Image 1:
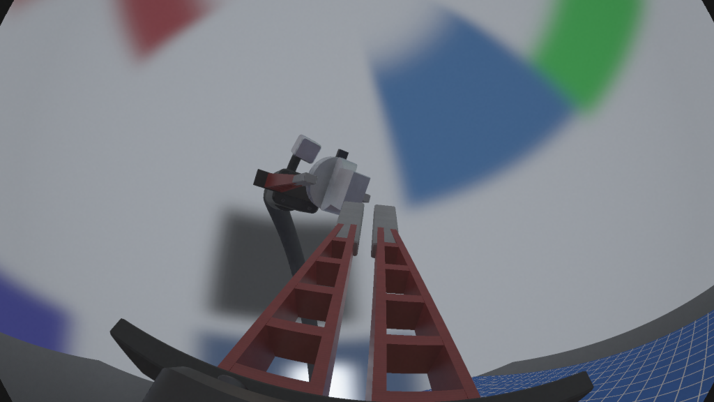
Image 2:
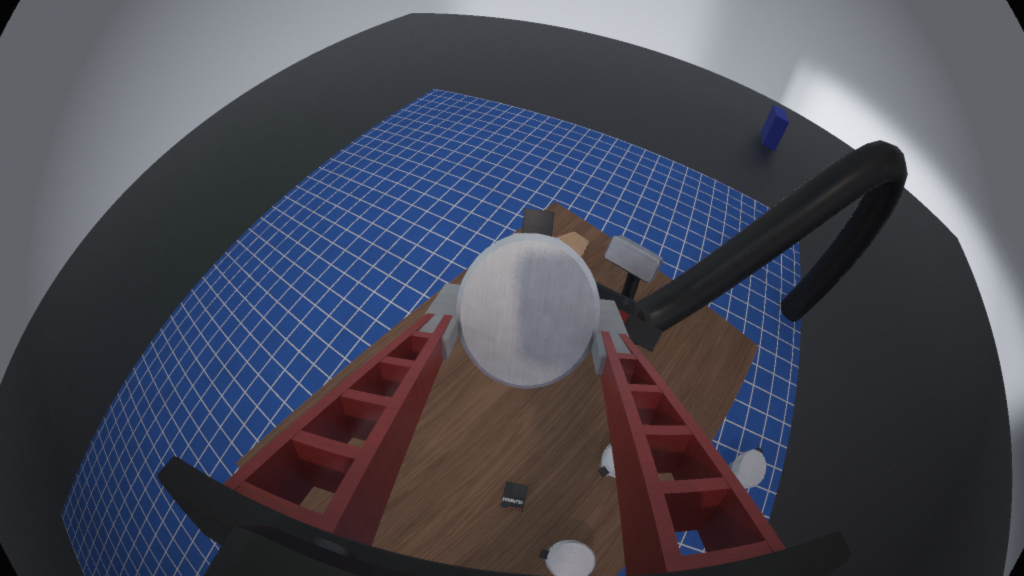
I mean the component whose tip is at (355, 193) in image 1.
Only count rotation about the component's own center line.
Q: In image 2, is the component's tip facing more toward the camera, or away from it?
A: away
